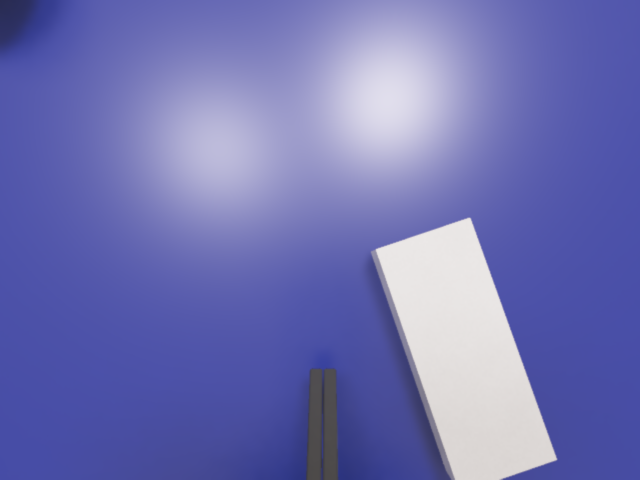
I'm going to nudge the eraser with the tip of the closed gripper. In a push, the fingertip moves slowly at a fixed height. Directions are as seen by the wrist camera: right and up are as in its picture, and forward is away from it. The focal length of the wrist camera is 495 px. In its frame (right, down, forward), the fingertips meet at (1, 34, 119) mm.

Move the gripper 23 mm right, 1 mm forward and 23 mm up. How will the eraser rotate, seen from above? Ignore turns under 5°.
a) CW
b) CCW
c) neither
a
